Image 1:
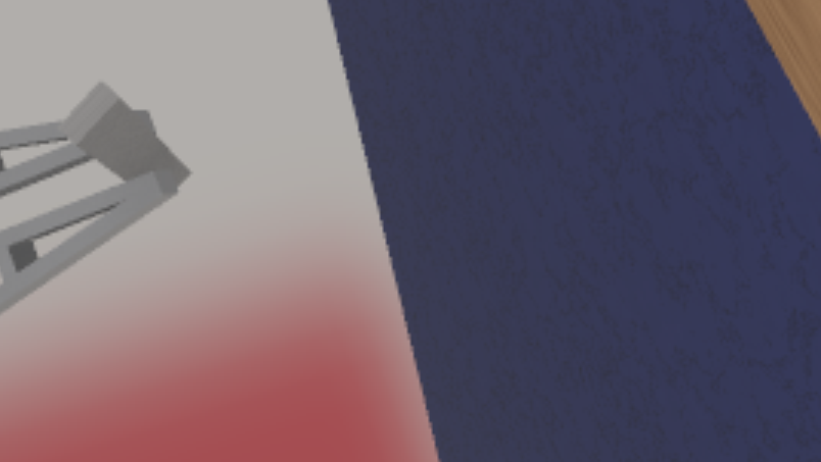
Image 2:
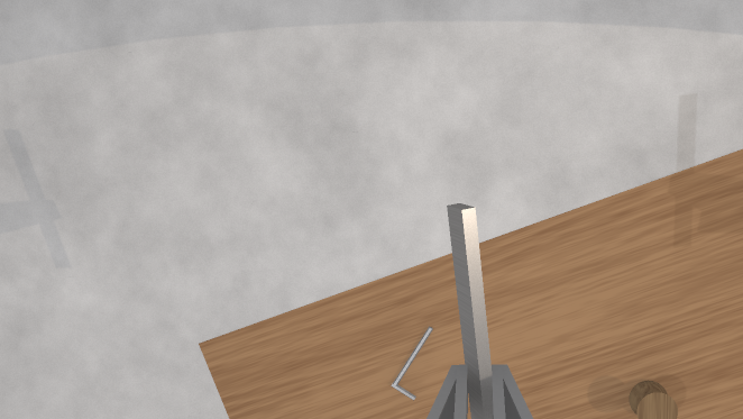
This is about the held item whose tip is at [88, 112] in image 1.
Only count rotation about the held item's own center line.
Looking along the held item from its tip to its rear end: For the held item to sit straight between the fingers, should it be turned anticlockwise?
no
